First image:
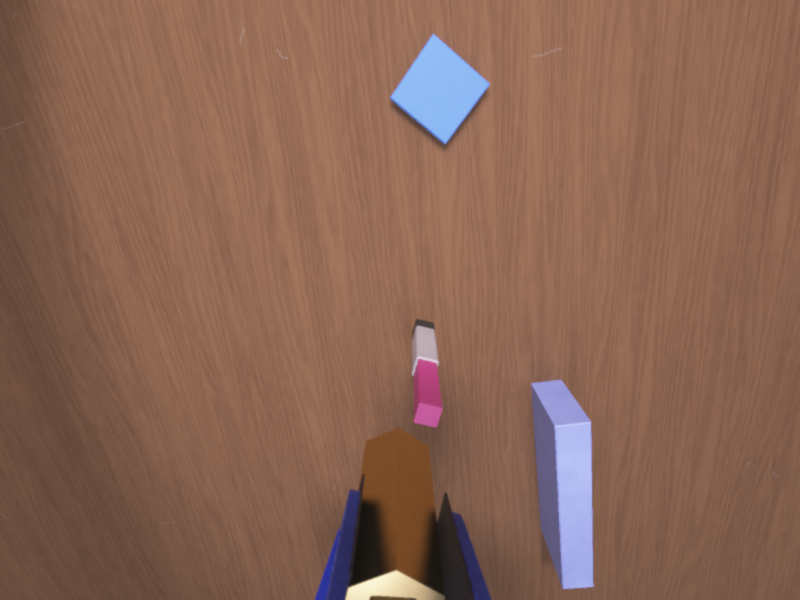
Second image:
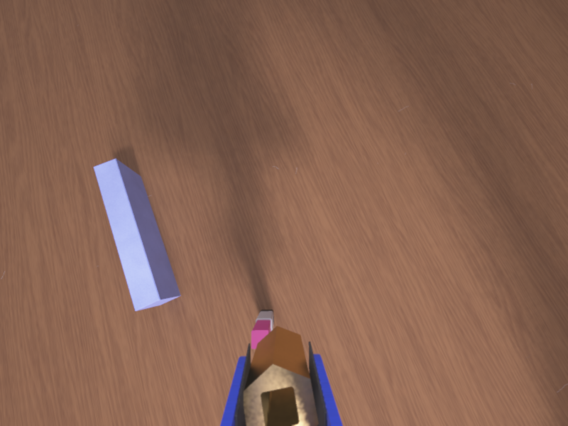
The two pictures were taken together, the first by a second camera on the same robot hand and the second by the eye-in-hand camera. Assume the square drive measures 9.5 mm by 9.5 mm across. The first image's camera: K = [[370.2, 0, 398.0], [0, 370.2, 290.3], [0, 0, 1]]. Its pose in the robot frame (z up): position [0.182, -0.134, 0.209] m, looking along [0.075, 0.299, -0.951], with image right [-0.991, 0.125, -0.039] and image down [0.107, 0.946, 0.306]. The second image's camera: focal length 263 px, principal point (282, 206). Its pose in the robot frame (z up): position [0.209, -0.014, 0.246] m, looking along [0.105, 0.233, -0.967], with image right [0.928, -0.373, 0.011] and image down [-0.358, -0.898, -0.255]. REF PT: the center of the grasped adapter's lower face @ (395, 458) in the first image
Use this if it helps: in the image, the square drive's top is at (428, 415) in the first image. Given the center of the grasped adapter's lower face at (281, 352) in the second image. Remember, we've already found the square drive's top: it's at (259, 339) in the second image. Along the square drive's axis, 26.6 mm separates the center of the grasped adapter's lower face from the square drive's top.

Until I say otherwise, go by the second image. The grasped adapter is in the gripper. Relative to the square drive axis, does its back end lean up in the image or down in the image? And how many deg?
down, 3.4°
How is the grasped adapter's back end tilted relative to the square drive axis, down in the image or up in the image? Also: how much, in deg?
down, 3.4°
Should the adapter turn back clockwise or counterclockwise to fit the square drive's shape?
clockwise
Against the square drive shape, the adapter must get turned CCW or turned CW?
CW
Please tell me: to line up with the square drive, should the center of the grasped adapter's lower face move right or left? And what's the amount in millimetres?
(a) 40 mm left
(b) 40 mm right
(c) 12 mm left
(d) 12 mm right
c
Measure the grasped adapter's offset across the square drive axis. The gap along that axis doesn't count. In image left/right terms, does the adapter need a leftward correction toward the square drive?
Yes
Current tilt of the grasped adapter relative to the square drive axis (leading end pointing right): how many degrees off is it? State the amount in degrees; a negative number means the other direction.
0.9
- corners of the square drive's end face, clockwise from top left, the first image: (419, 402), (442, 408), (436, 427), (413, 422)
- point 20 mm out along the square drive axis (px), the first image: (430, 451)
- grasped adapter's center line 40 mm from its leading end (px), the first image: (393, 583)
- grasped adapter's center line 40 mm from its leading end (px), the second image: (280, 396)
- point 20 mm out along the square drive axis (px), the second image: (256, 349)
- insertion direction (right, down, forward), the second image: [-0.01, 0.26, 0.97]
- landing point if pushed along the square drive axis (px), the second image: (281, 338)
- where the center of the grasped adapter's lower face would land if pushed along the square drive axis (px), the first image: (398, 408)
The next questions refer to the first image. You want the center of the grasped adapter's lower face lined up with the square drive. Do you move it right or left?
right
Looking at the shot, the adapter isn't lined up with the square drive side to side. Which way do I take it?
Right
